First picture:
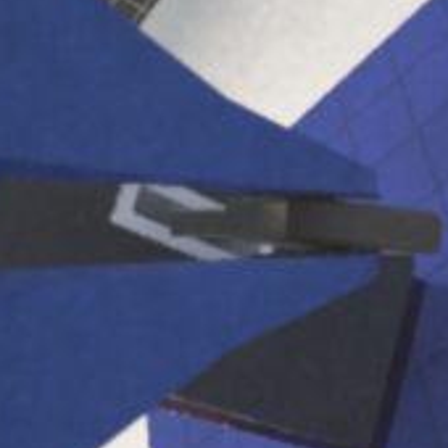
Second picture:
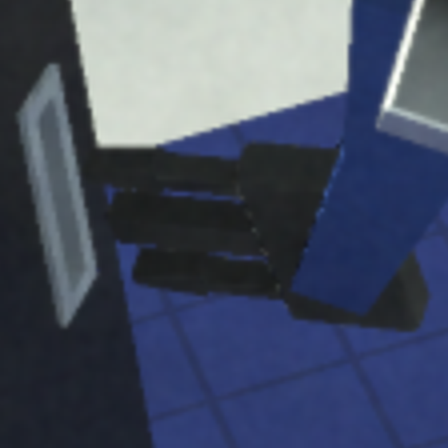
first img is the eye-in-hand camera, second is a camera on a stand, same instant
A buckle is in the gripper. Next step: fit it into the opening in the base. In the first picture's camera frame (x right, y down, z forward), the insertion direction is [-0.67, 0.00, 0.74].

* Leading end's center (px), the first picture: (232, 229)
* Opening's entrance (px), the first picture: (200, 226)
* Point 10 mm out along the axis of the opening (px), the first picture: (227, 226)
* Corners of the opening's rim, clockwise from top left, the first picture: (140, 184), (263, 239), (256, 265), (131, 212)
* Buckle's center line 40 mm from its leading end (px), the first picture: (350, 226)
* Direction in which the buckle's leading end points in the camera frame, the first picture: [-0.64, 0.01, 0.77]
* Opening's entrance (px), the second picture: (62, 196)
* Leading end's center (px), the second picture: (114, 216)
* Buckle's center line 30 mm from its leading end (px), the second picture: (297, 234)
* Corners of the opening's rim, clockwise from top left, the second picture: (52, 94), (86, 270), (71, 296), (36, 119)
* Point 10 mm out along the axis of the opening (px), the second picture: (122, 204)
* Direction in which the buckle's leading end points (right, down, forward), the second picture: [-0.93, -0.06, 0.36]
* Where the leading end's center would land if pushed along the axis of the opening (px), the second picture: (65, 209)
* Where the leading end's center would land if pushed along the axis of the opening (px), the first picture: (211, 229)
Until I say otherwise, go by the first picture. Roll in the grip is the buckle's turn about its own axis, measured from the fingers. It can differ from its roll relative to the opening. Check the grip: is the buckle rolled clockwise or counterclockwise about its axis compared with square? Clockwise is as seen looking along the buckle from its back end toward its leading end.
Clockwise
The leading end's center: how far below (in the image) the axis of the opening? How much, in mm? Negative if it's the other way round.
+0.7
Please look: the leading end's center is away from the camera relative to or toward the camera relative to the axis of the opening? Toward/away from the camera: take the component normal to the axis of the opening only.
Away
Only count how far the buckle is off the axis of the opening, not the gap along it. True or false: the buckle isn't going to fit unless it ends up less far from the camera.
True
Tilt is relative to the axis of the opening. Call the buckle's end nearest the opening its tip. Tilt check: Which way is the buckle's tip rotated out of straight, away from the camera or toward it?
The tip is rotated 2° away from the camera.
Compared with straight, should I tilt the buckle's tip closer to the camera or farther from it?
Closer to the camera.
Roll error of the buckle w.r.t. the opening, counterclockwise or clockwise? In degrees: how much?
Counterclockwise, 16 degrees
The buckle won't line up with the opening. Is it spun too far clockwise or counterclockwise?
It's spun 16° too far counterclockwise.
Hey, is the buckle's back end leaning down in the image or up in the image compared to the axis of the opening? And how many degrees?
Up, 1 degree
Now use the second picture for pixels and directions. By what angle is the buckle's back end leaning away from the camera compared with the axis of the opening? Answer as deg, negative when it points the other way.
-2
